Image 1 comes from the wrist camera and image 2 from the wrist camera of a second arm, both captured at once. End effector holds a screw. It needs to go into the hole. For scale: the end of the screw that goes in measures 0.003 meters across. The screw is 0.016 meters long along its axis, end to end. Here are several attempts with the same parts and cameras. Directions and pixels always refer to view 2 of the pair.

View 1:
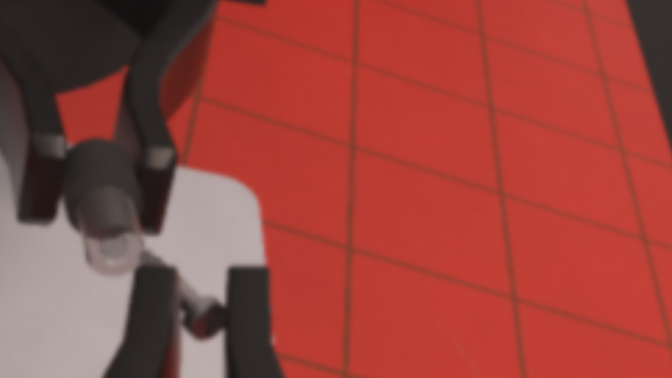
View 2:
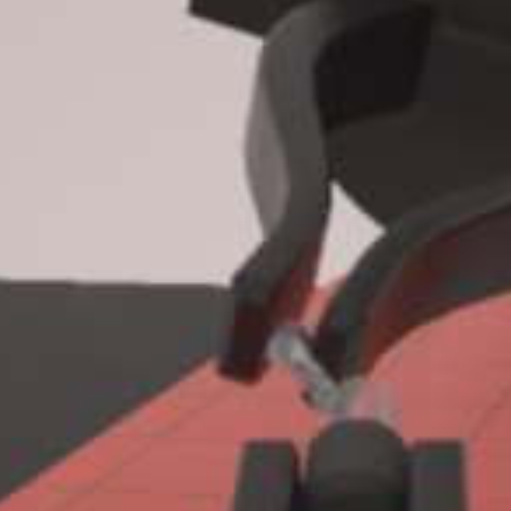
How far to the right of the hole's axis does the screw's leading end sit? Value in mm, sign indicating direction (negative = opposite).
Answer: -4.1

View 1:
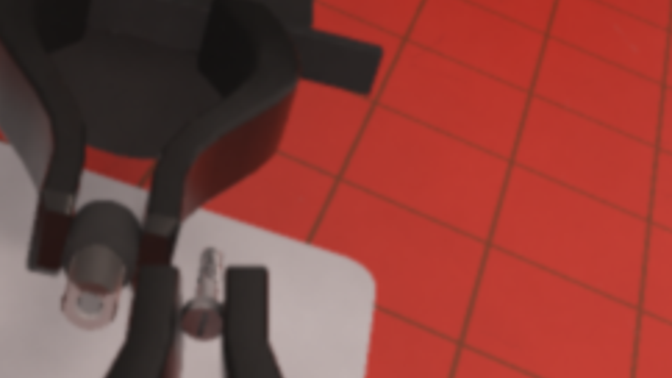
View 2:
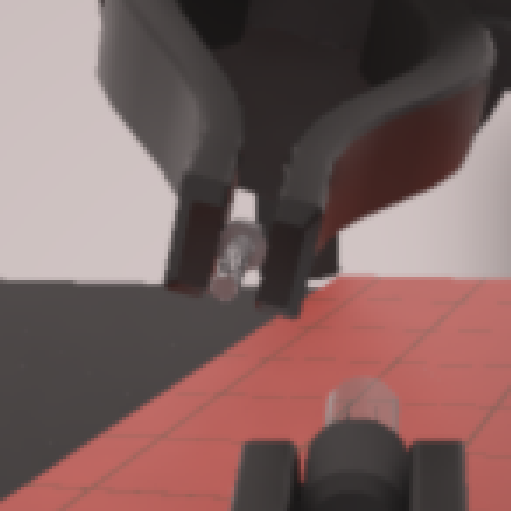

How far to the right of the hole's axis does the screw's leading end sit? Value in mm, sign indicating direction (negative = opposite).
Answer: -17.1

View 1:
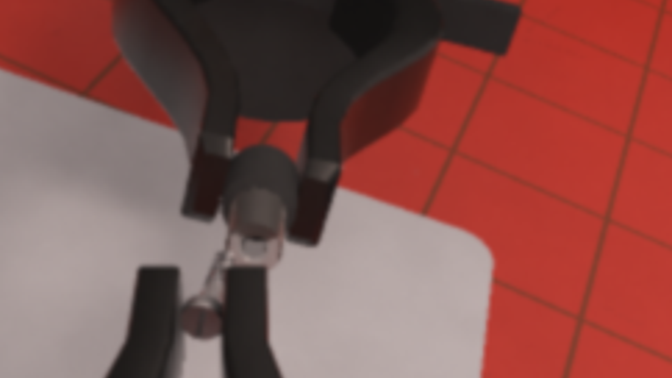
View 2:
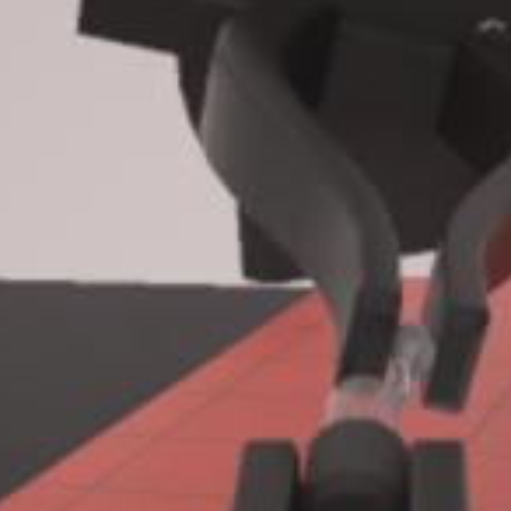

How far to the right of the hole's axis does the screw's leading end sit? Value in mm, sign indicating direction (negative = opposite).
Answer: 3.6

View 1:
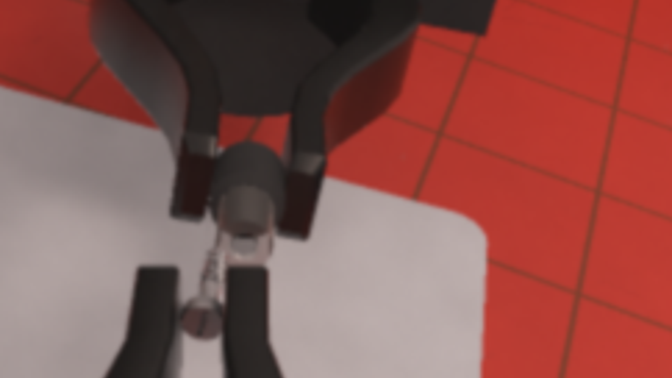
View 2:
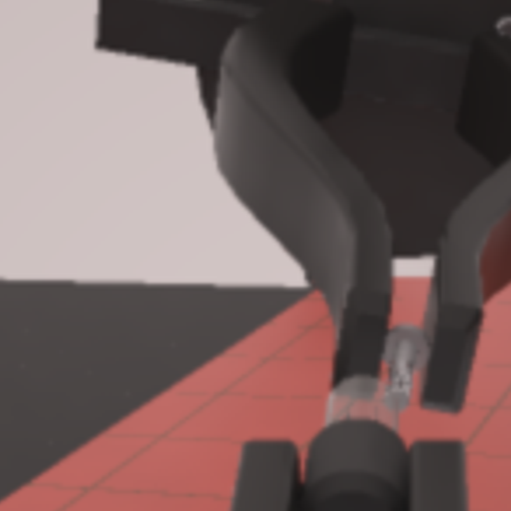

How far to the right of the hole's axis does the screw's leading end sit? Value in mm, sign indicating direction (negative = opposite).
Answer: 3.6

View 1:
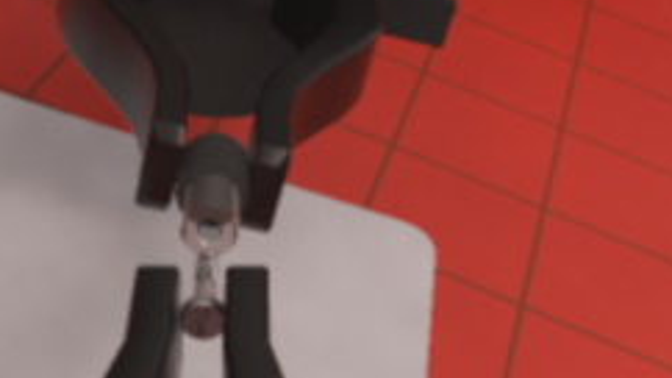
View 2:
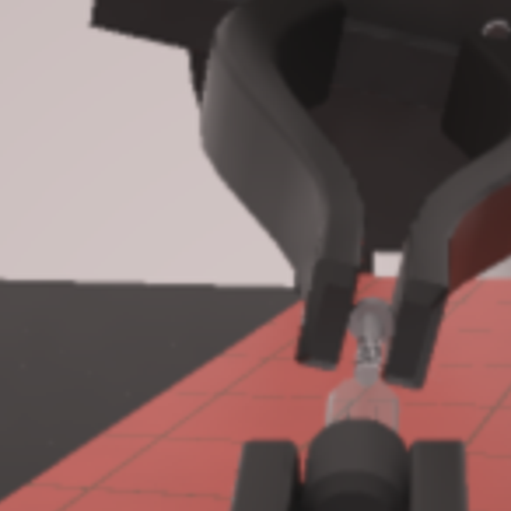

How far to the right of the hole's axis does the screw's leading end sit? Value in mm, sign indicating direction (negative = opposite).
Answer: 0.0

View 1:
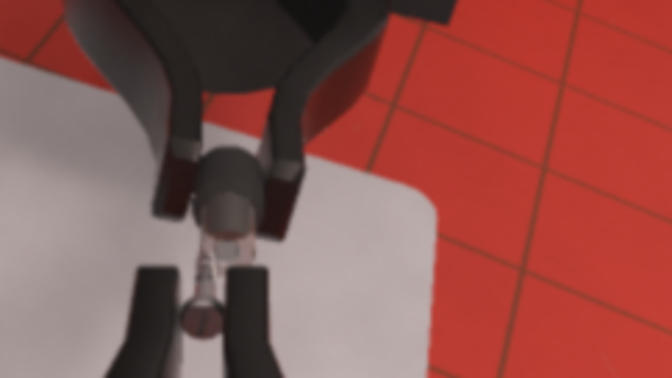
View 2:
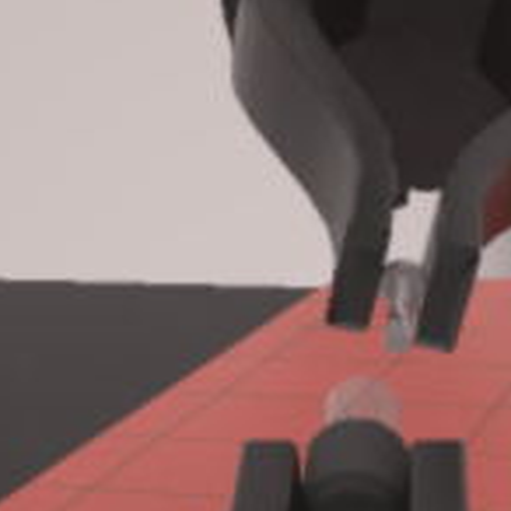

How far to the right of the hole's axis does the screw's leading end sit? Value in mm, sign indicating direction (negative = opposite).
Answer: 3.2
